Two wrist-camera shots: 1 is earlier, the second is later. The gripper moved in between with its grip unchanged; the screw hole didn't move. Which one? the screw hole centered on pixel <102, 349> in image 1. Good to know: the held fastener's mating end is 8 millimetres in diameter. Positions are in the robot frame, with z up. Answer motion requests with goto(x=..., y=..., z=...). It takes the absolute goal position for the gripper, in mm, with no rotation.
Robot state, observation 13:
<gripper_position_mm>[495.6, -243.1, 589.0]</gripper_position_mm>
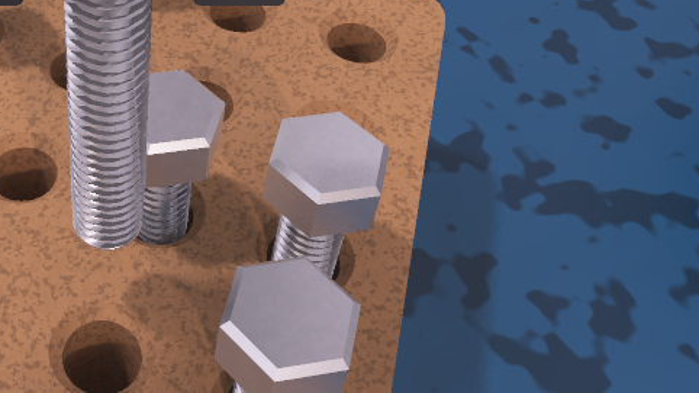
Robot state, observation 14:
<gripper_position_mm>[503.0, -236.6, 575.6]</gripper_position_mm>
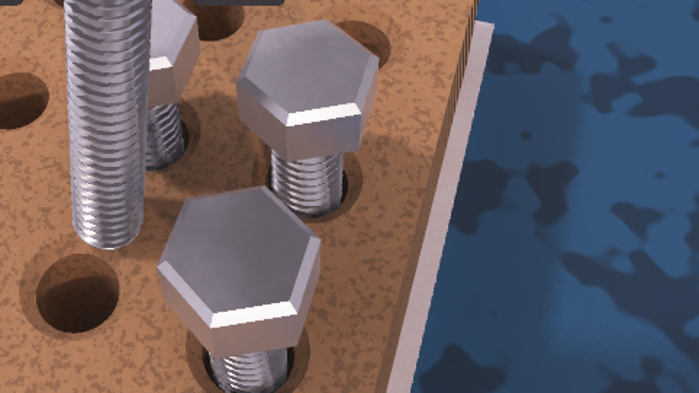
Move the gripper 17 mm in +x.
goto(x=520.0, y=-236.6, z=575.6)
